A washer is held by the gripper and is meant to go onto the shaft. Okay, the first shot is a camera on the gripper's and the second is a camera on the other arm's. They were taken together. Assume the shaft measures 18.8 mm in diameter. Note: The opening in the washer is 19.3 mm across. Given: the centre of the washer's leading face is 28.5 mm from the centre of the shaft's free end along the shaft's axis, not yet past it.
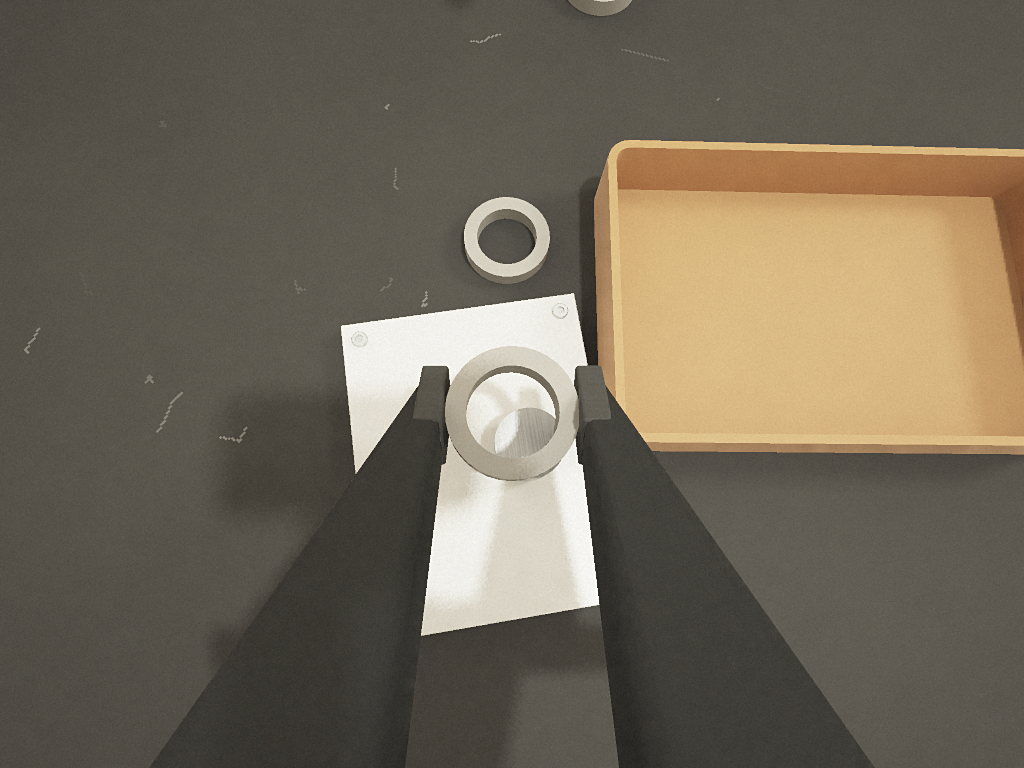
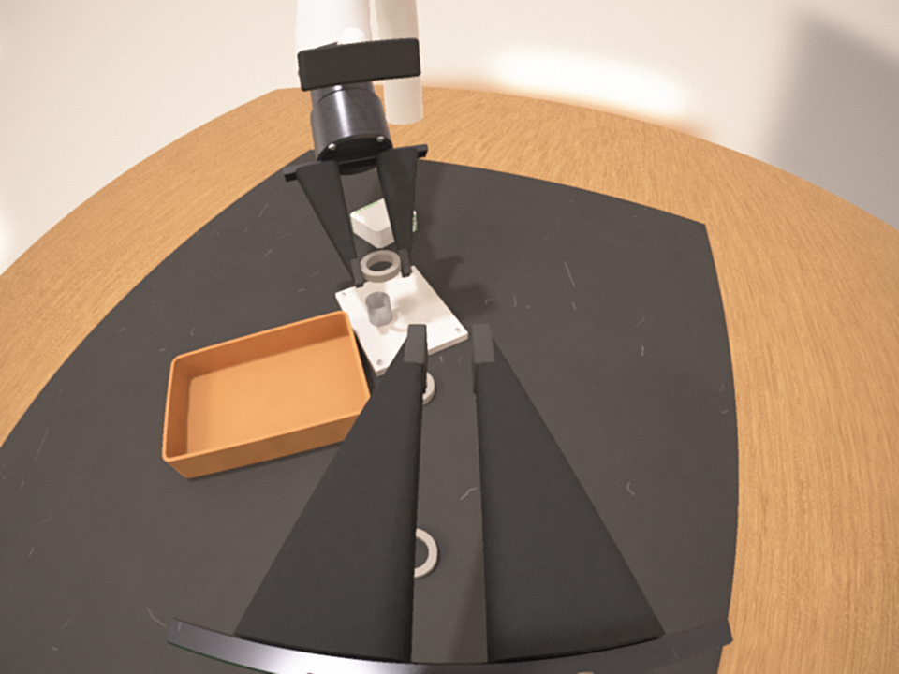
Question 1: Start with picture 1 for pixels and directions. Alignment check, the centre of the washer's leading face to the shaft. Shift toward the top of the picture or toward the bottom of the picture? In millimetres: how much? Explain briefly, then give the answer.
Lower end at (510, 416), shaft at (530, 442)
Gap along the axis ≈ 28.5 mm
Pushed straight on, it lands at (508, 432)
Its miss has a component of 9.8 px toward the top of the picture
Scale that way ≈ 3.77 px/mm
Offset = 9.8 / 3.77 = 2.6 mm
Answer: 2.6 mm down
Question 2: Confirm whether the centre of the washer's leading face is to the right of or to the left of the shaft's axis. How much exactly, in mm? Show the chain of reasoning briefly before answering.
Lower end at (510, 416), shaft at (530, 442)
Gap along the axis ≈ 28.5 mm
Pushed straight on, it lands at (508, 432)
Its miss has a component of 22.1 px to the left
Scale that way ≈ 3.77 px/mm
Offset = 22.1 / 3.77 = 5.9 mm
Answer: 5.9 mm left
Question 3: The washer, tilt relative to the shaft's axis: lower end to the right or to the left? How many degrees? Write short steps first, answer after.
Lower end at (510, 416)
10 mm back along its center line: (514, 408)
If it were straight, that would be at (512, 408)
The difference has a component of 1.8 px to the right
At about 5.03 px/mm, that's 1.8 / 5.03 = 0.4 mm
Its tail end leans asin(0.4 / 10) = 2° that way, so its lower end points to the left
Answer: 2° left
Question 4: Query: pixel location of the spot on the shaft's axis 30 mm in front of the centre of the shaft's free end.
(538, 427)
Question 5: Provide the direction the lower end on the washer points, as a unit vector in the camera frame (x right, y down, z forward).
[-0.07, 0.21, 0.97]
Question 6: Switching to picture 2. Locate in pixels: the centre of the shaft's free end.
(377, 299)
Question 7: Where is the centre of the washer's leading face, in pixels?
(381, 269)
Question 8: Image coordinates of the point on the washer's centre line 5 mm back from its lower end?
(380, 264)
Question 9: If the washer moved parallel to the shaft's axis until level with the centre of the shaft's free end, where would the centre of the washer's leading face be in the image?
(385, 300)
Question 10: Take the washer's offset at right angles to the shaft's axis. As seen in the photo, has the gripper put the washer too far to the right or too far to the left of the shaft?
It has put it too far to the right.
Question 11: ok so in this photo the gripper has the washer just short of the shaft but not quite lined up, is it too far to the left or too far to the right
too far to the right
